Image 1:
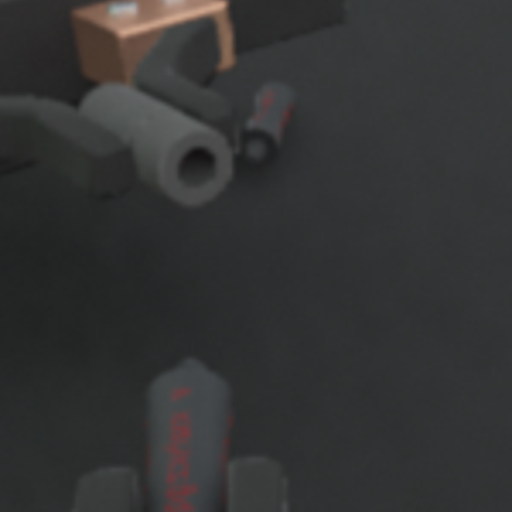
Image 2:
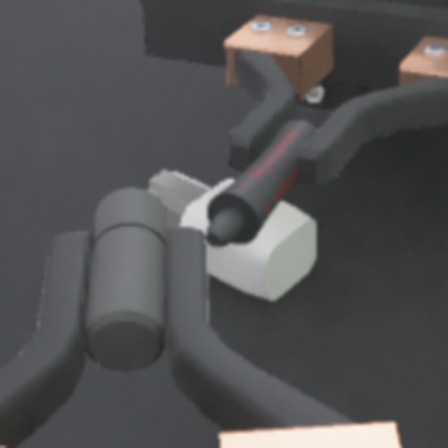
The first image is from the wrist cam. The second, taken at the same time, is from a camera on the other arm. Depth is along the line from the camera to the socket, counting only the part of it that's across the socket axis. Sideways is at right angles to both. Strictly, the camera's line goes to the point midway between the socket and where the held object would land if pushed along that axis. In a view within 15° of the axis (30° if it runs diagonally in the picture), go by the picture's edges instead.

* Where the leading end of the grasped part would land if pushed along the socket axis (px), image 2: (216, 301)
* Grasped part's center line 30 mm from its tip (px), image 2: (293, 153)
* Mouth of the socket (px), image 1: (197, 168)
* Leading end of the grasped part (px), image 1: (190, 368)
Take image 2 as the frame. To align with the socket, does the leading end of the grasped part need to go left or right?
Left
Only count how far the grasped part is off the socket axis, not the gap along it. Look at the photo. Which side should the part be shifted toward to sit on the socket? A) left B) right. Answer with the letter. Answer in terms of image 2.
A
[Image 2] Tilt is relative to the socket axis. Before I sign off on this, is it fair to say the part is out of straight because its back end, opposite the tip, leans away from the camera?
Yes
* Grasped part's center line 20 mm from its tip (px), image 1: (186, 491)
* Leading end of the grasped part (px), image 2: (213, 240)
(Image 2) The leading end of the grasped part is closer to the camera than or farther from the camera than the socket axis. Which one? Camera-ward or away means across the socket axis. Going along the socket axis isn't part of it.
Farther
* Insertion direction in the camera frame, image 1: [-0.56, -0.28, 0.78]
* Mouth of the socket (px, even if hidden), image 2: (131, 215)
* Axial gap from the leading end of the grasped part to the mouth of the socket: 13 mm
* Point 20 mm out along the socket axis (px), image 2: (136, 131)
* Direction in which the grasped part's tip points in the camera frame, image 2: [-0.43, 0.36, -0.83]
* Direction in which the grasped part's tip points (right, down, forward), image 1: [-0.09, -0.48, 0.87]
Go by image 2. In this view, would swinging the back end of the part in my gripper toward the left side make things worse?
No
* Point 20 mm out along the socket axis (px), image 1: (288, 219)
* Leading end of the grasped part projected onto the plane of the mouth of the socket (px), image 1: (136, 325)
